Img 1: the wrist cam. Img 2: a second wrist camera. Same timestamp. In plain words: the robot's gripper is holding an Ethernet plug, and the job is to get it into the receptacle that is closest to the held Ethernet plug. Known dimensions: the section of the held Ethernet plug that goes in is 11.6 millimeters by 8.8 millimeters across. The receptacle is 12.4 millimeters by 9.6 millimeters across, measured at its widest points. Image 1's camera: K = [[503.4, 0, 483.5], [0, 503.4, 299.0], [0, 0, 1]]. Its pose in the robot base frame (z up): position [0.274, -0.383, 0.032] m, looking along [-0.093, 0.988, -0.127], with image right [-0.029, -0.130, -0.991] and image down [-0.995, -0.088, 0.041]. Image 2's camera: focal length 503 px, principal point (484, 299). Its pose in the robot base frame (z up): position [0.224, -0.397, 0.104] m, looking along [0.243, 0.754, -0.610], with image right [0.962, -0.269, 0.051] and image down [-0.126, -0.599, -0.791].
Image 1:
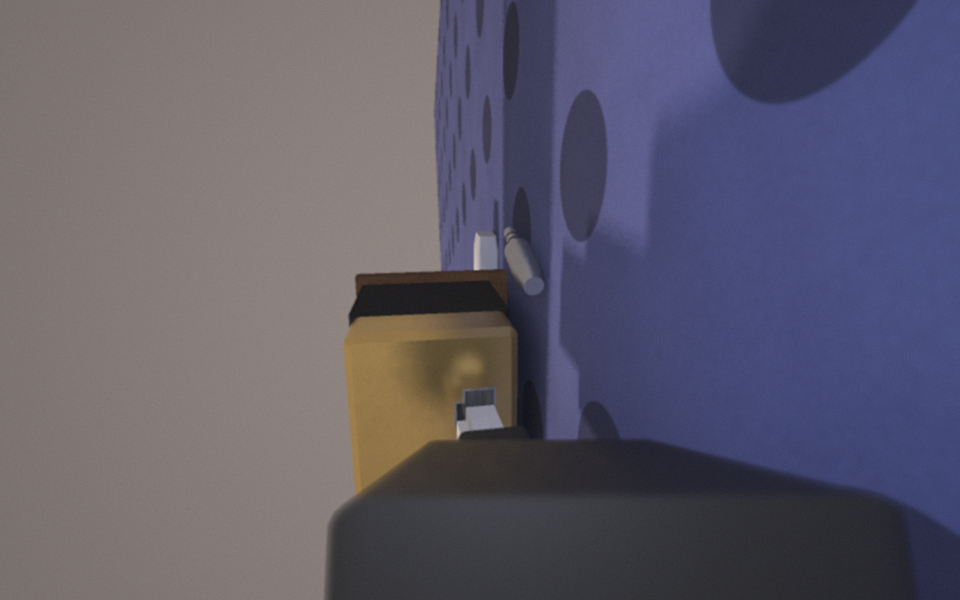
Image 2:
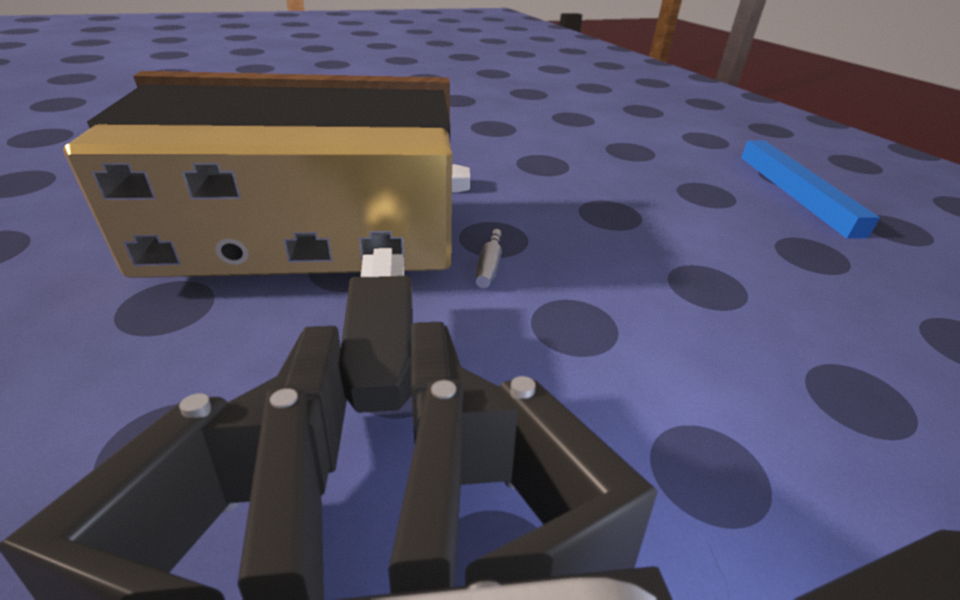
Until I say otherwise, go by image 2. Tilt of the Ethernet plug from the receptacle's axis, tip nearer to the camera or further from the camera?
Nearer

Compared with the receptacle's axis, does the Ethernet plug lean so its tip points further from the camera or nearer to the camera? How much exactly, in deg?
Nearer, 3 degrees

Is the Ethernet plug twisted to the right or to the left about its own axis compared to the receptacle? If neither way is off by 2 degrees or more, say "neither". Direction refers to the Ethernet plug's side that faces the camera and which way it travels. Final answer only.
neither

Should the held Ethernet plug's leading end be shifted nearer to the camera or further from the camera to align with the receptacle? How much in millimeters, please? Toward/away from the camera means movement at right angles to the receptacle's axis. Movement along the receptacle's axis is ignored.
Further, 1.3 mm
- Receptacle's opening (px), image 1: (479, 412)
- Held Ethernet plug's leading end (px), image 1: (480, 428)
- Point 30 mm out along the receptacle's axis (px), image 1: (498, 481)
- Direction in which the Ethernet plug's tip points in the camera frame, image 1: [-0.18, -0.24, 0.96]
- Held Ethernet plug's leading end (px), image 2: (384, 263)
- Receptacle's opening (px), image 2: (382, 248)
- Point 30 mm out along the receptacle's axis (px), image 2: (377, 307)
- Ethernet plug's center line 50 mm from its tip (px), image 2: (376, 393)
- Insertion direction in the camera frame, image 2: [-0.12, -0.61, 0.78]
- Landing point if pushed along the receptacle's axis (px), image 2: (385, 245)
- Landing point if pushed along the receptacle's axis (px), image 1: (475, 409)
